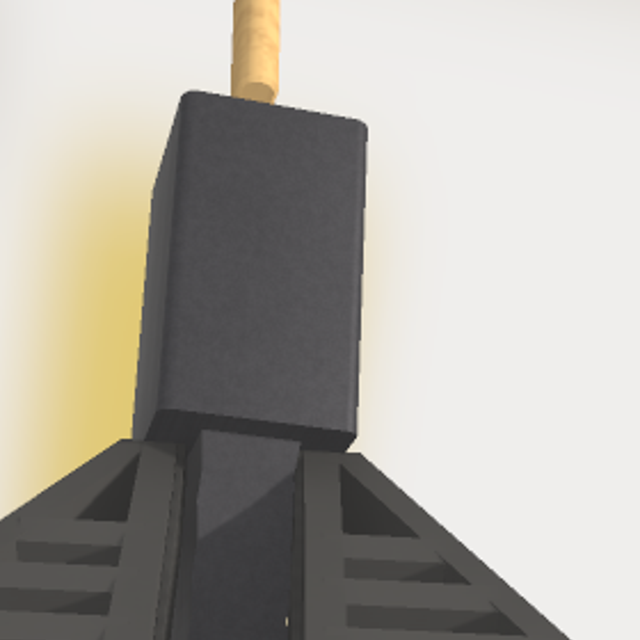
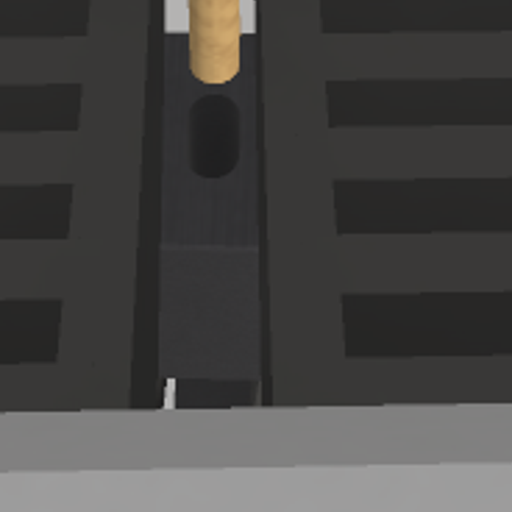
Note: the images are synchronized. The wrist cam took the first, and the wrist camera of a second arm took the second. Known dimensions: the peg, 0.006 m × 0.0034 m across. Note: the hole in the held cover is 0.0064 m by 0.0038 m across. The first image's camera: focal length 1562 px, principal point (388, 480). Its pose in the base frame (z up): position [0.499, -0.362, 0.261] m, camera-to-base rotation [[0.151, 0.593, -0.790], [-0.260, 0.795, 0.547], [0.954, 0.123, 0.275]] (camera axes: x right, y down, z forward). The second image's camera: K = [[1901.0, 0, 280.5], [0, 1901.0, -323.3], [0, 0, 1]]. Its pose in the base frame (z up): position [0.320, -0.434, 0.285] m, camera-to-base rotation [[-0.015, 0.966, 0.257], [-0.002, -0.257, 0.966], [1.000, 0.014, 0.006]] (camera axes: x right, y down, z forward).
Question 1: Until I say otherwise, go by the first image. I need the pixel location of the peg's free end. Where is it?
(253, 103)

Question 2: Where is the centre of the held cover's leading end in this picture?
(255, 158)

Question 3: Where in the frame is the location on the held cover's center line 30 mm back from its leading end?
(233, 526)

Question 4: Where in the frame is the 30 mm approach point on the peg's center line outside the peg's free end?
(244, 427)

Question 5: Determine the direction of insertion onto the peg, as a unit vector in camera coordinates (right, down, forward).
[-0.02, -0.89, 0.45]

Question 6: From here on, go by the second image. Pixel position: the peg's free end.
(215, 50)

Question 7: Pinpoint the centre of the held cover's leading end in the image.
(213, 135)

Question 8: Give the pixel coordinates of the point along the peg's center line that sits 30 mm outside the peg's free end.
(219, 280)

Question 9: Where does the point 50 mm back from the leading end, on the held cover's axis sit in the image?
(222, 384)

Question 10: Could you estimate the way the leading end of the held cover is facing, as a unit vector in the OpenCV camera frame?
[0.01, -0.64, -0.77]

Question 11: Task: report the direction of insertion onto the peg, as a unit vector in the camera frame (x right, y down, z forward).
[0.01, -0.74, -0.67]

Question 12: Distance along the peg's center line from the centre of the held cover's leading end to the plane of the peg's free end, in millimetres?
7.2 mm

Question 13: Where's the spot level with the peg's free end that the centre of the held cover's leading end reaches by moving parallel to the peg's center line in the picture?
(212, 74)

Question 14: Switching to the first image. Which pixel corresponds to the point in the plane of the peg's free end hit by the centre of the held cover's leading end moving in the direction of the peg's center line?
(257, 87)

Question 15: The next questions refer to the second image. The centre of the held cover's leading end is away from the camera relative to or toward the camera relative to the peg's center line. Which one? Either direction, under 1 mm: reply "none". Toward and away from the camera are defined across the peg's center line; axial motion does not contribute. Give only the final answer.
toward

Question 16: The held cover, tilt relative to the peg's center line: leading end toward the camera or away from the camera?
toward

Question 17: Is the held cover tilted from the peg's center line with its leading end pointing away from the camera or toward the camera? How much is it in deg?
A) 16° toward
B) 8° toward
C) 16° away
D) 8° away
B

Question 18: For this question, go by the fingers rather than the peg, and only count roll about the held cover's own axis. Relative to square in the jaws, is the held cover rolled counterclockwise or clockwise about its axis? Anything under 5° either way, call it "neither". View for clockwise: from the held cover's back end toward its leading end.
clockwise

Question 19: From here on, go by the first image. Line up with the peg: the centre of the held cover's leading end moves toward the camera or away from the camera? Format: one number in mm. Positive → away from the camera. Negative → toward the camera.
2.0

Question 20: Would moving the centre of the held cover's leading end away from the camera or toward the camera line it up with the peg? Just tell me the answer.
away
